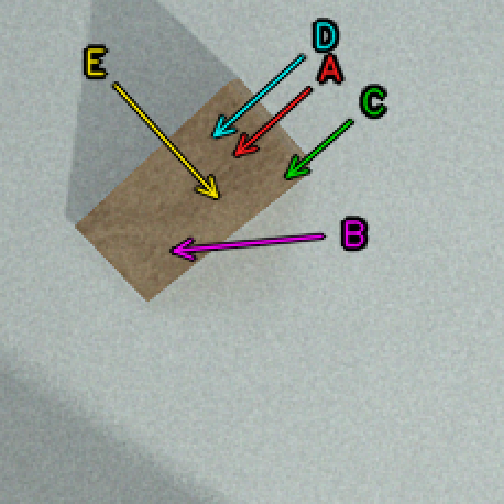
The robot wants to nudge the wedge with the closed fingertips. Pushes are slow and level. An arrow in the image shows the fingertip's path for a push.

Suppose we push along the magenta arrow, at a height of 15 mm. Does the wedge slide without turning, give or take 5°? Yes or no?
No
